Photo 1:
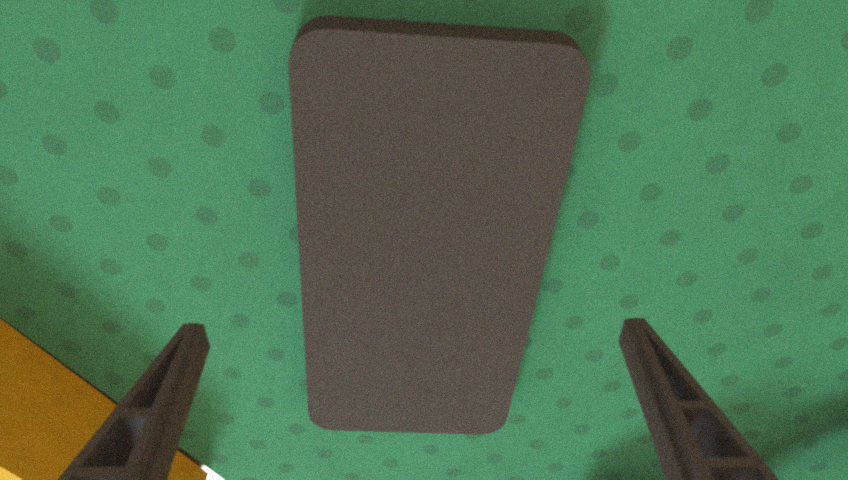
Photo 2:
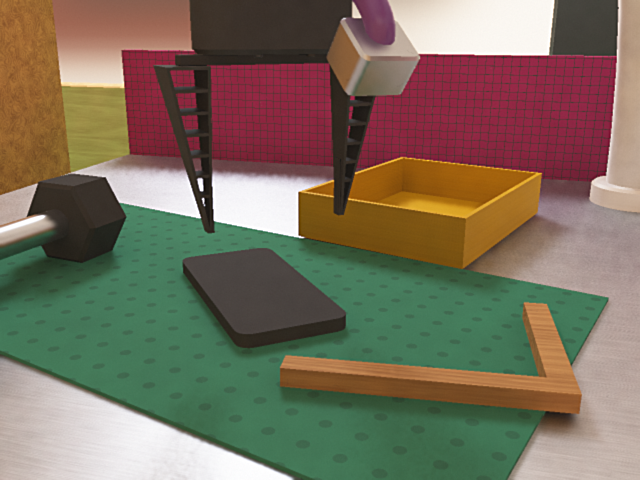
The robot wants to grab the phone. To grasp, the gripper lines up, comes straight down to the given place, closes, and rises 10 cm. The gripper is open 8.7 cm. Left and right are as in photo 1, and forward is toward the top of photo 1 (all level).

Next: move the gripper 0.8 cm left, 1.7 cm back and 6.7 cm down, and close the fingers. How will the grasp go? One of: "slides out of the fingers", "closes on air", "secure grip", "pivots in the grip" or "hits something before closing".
hits something before closing
